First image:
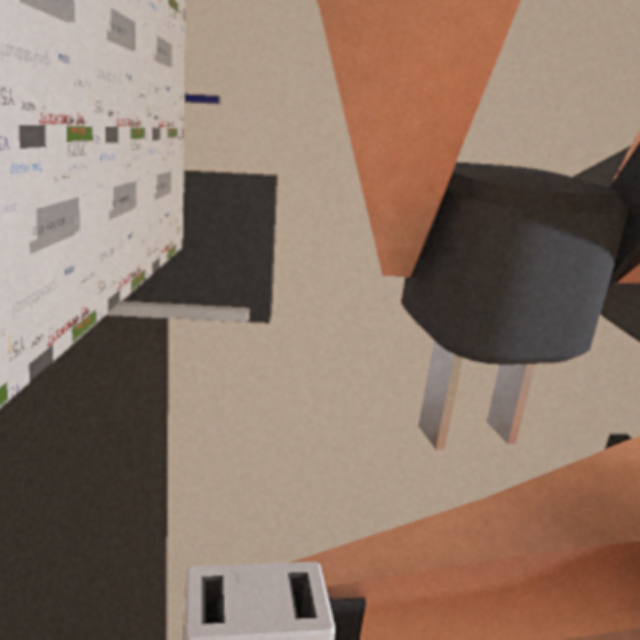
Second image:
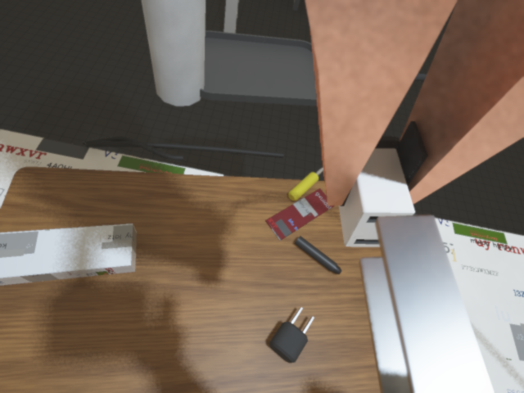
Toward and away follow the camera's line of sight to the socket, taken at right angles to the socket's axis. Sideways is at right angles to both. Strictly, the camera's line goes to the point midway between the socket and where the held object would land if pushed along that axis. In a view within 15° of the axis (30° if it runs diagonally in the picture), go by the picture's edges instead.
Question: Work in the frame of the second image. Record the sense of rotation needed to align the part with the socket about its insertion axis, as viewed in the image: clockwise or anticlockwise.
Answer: clockwise
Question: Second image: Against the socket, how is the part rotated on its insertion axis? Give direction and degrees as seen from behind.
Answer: Anticlockwise 6°
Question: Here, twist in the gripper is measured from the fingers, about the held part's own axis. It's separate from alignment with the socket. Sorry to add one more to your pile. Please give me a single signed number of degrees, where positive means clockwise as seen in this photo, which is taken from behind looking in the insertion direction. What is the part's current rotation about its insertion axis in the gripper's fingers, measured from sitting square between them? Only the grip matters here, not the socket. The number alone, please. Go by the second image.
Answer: -16
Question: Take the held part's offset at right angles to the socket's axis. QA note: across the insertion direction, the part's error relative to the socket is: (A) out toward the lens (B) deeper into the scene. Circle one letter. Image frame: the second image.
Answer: A
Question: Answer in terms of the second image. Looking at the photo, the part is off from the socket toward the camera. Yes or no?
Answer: Yes
